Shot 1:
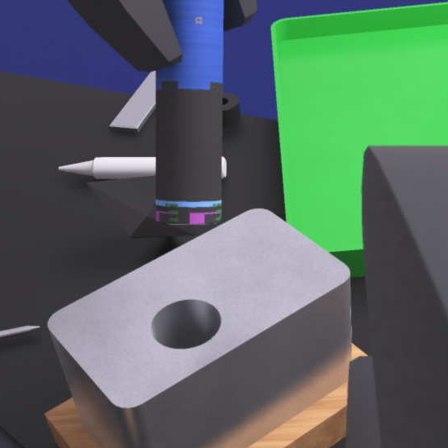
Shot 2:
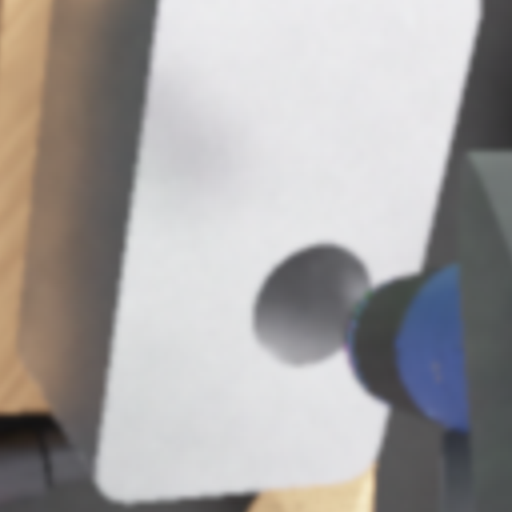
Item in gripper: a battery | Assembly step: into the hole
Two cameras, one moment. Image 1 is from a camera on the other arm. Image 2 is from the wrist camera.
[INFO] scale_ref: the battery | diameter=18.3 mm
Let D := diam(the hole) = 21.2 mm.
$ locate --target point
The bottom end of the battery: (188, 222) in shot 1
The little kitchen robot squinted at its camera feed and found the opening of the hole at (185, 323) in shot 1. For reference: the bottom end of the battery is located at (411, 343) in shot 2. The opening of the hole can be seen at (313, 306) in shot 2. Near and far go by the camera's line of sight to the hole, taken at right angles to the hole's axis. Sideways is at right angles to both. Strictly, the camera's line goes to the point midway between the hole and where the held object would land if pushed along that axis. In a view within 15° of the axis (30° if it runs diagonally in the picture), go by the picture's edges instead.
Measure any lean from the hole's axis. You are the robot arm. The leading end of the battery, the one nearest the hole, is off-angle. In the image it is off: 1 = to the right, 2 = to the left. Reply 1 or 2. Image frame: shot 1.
2
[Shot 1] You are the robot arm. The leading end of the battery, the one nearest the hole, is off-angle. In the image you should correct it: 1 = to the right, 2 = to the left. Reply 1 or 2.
1
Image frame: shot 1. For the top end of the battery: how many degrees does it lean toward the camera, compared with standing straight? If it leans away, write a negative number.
-30.9°
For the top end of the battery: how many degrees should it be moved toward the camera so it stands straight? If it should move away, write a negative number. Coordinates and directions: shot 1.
+30.9°
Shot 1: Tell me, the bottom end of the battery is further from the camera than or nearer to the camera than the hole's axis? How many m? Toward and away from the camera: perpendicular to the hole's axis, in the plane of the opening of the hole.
0.0068 m further
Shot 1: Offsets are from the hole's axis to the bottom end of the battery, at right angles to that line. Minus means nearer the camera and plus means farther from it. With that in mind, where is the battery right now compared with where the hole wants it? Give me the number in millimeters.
+6.8 mm
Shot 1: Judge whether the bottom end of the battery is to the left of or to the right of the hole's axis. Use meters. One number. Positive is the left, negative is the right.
-0.0062
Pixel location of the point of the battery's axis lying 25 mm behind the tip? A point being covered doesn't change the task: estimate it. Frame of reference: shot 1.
(188, 131)
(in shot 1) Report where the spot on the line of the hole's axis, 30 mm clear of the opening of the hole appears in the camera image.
(170, 245)
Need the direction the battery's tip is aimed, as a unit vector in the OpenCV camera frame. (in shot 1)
[-0.01, 0.98, 0.18]
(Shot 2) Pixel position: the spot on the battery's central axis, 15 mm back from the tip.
(437, 344)
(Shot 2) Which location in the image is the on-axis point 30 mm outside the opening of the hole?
(412, 393)
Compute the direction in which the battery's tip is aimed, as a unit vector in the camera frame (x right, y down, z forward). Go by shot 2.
[-0.11, -0.01, 0.99]
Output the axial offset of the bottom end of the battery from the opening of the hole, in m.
0.0317
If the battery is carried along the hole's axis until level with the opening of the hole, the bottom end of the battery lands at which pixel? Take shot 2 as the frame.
(304, 254)
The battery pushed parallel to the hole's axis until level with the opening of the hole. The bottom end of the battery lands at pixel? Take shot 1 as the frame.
(203, 304)
